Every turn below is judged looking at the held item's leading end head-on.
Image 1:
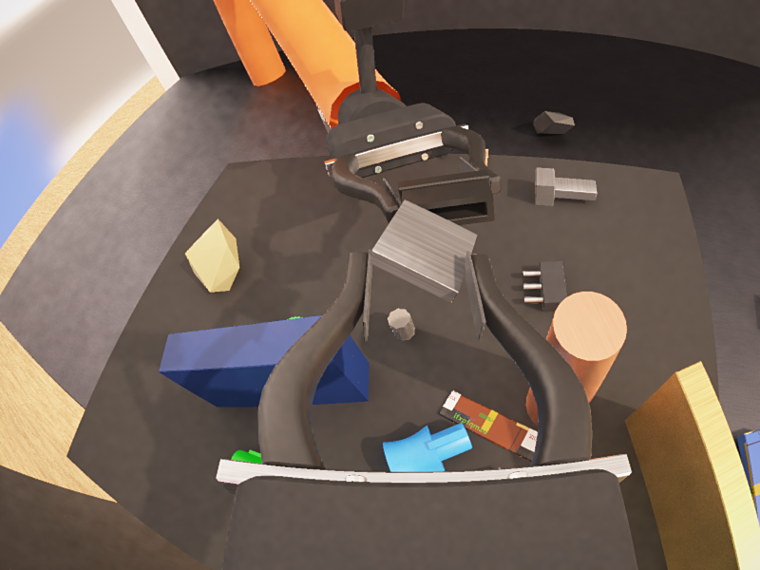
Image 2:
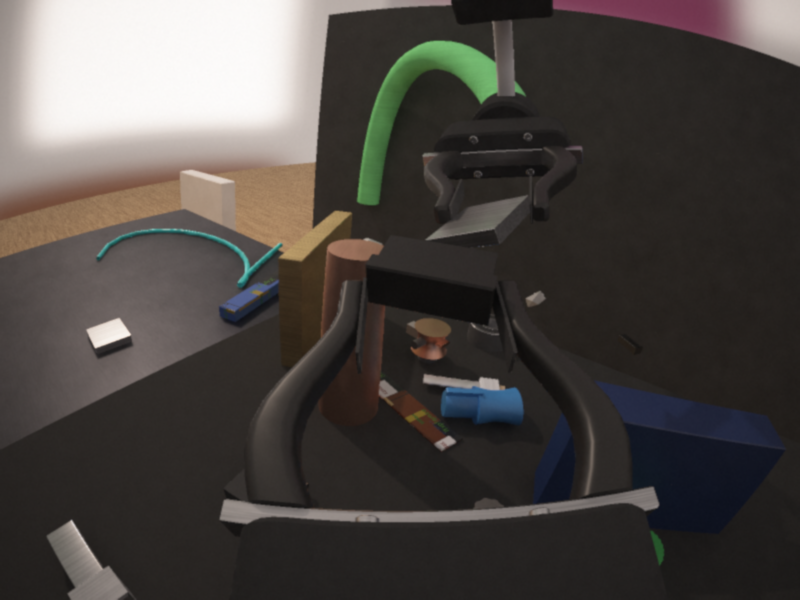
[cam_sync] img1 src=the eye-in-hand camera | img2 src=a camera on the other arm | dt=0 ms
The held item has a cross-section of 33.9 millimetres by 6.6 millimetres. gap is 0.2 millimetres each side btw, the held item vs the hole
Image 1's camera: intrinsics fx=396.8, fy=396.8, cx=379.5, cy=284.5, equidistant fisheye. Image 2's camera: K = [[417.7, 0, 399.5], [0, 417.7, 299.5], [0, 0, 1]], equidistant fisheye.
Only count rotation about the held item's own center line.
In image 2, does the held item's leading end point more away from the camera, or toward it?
Toward
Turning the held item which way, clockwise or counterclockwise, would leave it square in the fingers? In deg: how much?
Clockwise, 16°
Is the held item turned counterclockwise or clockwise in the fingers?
Counterclockwise
